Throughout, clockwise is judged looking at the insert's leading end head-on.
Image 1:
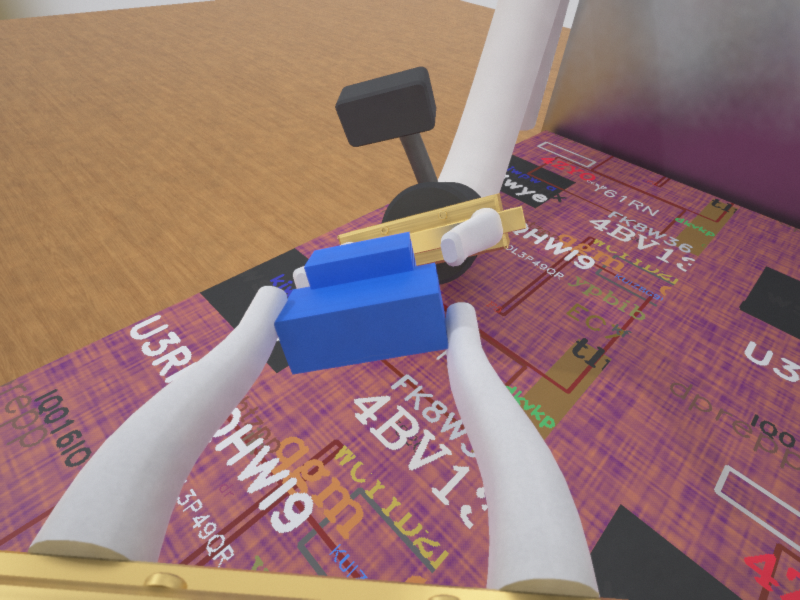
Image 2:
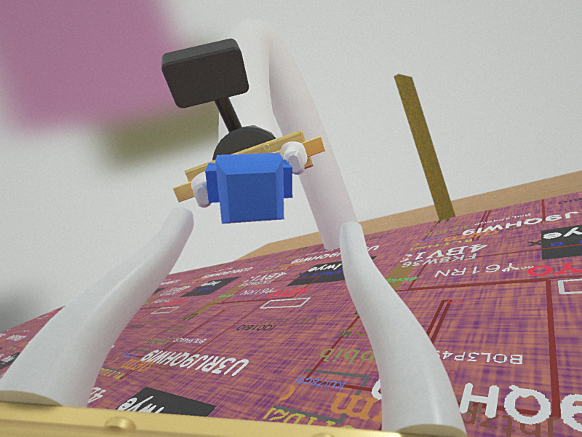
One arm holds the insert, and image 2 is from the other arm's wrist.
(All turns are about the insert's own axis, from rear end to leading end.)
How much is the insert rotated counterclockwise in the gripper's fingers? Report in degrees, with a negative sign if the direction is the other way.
-17

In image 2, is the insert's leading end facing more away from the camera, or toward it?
toward
